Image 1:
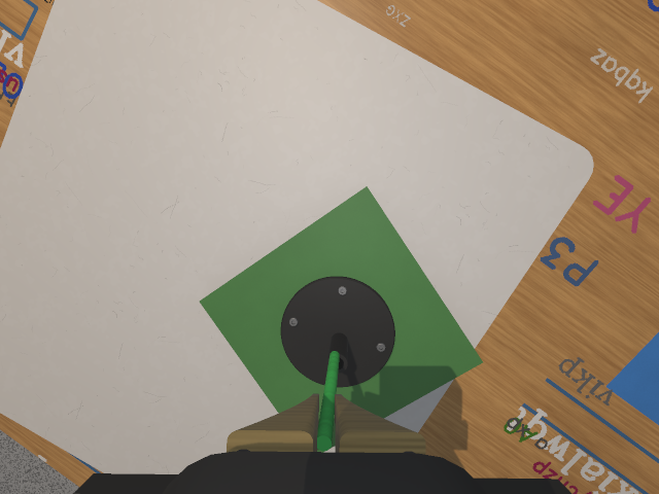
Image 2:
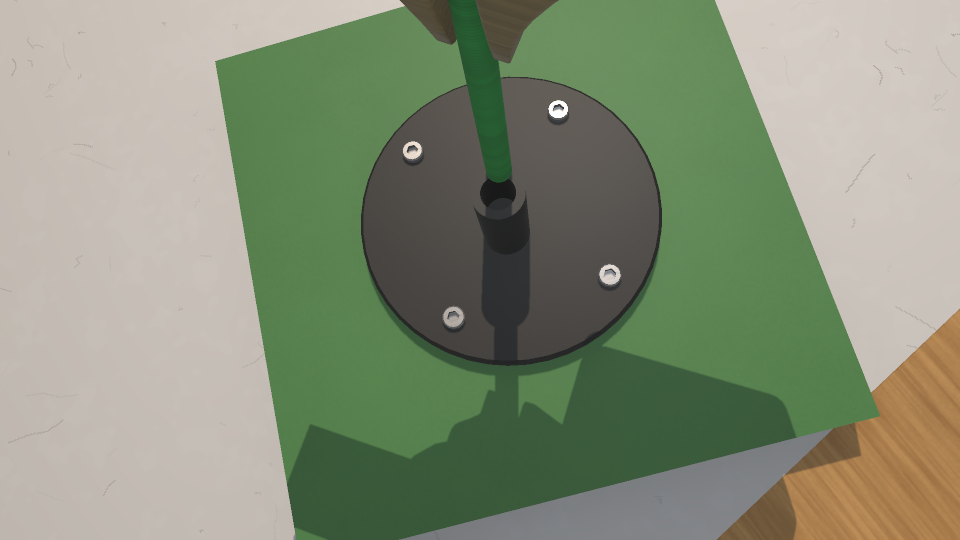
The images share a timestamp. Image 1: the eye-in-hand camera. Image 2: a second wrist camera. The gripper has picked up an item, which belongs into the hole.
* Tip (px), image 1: (334, 355)
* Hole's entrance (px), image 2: (498, 192)
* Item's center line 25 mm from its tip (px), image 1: (331, 382)
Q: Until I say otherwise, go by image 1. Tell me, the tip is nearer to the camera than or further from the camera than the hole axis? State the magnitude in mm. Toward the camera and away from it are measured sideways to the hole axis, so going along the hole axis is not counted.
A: Nearer, 4 mm
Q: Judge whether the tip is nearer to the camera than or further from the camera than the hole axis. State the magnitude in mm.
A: Nearer, 4 mm
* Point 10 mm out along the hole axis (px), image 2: (493, 174)
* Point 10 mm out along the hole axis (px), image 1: (336, 374)
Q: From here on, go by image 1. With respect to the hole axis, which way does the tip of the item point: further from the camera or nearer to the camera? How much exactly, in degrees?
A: Further, 2°
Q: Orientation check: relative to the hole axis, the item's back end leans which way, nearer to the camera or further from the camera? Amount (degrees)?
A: Nearer, 2°
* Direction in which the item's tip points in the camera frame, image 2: [0.10, 0.26, 0.96]
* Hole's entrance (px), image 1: (337, 363)
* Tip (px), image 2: (499, 170)
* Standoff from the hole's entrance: 0 mm
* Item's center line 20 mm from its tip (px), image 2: (490, 122)
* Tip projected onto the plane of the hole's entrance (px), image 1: (334, 355)
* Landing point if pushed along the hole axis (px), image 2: (499, 170)
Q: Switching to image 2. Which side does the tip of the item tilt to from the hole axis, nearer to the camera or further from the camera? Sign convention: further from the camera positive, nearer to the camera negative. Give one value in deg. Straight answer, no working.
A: -1
